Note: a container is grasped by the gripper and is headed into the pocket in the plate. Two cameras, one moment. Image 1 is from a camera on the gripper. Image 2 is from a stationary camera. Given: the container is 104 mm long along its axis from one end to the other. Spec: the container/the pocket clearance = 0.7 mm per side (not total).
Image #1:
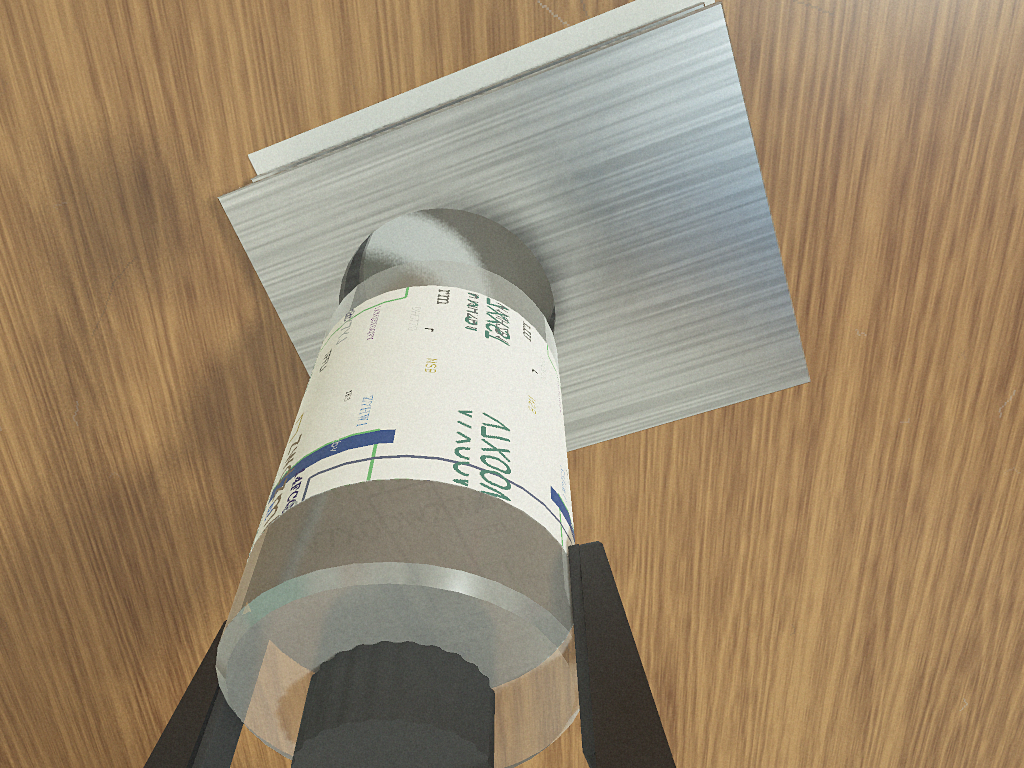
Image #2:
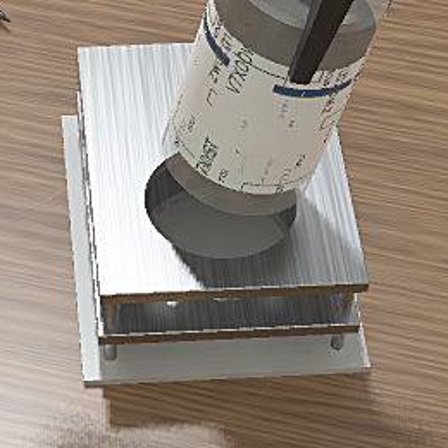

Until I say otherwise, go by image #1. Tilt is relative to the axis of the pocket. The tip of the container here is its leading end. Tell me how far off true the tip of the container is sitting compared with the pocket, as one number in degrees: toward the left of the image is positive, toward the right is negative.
7°
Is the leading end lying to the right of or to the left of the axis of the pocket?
Right
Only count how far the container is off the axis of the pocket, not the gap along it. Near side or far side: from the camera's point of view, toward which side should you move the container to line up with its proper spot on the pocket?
Near side
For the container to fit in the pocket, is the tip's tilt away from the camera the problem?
No
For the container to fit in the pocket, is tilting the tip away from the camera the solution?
Yes
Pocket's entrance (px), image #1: (446, 317)
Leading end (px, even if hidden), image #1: (441, 360)
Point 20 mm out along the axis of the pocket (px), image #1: (436, 345)
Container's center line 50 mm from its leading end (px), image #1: (424, 504)
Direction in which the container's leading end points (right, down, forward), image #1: [0.00, -0.59, 0.81]
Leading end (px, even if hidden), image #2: (235, 161)
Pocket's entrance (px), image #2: (220, 200)
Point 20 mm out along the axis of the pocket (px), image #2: (224, 163)
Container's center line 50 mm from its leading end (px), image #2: (274, 61)
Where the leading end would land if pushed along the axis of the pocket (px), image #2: (230, 199)
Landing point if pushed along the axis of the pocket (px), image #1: (452, 329)
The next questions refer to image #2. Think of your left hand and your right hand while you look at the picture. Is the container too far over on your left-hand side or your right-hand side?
It's too far over on the right-hand side.
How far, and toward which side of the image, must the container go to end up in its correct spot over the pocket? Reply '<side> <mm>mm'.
left 3.7mm
